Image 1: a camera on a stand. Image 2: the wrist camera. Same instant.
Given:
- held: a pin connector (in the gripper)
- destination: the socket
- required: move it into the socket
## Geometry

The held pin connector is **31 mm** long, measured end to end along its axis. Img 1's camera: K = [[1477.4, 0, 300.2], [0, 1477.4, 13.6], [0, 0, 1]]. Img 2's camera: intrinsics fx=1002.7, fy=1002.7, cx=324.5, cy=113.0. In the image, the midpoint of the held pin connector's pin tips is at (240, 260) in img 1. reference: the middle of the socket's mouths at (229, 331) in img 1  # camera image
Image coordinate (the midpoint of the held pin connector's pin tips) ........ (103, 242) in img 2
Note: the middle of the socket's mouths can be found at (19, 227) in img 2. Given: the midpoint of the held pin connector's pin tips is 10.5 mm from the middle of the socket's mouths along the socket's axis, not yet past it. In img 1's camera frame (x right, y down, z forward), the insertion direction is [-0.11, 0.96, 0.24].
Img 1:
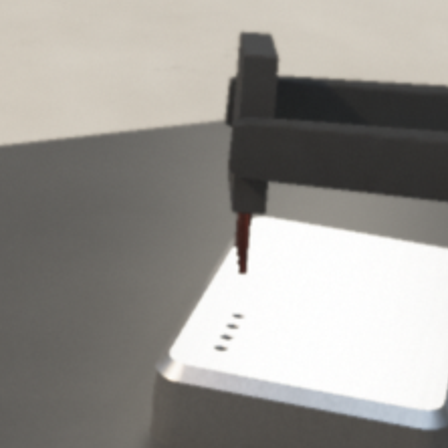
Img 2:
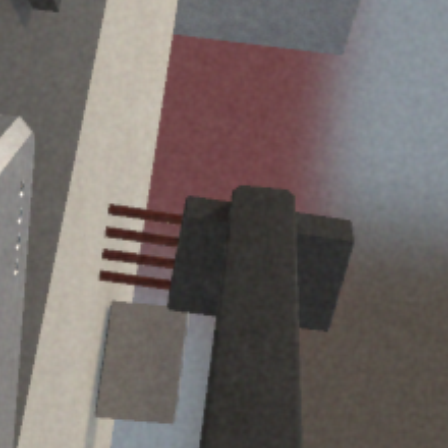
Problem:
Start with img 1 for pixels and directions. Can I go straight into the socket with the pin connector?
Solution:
No. Swing the pin connector's back end 3.6 degrees toward the viewer, pivoting on its tip. Roll it 14.9 degrees clockwise, as seen from its back end. Shift the pin connector 0.6 mm toward the viewer. Then guide it straight in.
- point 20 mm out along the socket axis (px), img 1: (244, 197)
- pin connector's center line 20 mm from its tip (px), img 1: (252, 119)
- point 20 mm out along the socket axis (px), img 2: (180, 244)
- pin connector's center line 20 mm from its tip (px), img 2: (260, 265)
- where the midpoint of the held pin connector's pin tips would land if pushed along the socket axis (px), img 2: (18, 233)
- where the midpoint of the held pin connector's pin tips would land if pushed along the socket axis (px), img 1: (233, 330)
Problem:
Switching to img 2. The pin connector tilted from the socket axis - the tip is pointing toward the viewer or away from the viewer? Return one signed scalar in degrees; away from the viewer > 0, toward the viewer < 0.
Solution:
-3.0
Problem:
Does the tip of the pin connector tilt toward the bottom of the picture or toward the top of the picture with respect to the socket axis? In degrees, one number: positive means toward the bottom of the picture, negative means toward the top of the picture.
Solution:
-2.3
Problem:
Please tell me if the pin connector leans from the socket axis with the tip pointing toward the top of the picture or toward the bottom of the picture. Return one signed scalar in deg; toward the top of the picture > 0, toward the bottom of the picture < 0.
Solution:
2.3
